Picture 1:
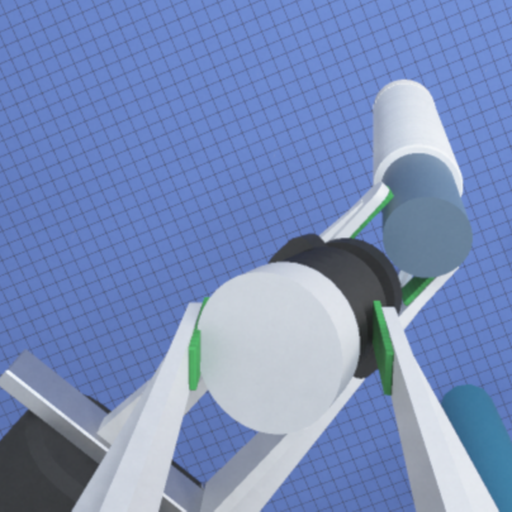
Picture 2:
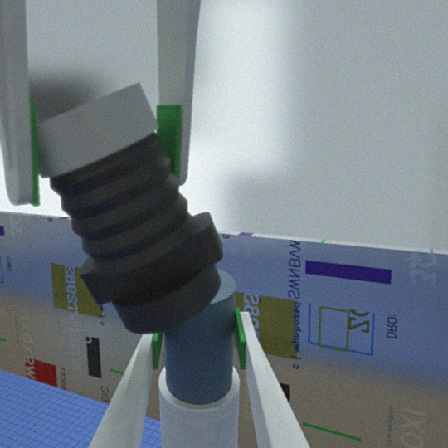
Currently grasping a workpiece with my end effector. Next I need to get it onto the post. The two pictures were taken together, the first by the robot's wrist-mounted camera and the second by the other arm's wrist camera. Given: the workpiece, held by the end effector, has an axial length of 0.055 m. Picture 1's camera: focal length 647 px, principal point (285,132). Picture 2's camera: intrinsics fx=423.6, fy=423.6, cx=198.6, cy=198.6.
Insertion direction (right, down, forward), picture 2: [0.00, 0.94, 0.34]
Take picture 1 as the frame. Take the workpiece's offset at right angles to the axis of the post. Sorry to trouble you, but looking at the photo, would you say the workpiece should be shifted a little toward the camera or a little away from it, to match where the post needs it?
toward
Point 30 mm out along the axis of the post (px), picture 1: (437,293)
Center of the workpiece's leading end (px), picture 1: (349,290)
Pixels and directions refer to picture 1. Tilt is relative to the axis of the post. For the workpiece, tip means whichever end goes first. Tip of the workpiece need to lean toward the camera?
Yes
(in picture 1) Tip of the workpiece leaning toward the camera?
No
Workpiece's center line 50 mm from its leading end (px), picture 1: (277,344)
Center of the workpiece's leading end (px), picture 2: (172,298)
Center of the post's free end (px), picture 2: (199,283)
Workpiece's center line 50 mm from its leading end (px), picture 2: (90,128)
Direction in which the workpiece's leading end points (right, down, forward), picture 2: [0.38, 0.88, 0.28]
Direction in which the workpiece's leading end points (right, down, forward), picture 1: [0.38, 0.01, 0.93]
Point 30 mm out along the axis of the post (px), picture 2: (198,198)
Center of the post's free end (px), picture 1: (427,238)
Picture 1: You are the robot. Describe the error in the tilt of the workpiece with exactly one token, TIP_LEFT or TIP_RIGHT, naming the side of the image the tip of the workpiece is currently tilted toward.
TIP_RIGHT
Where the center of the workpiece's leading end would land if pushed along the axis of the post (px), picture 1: (350,274)
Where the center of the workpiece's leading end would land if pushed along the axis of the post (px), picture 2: (172,326)
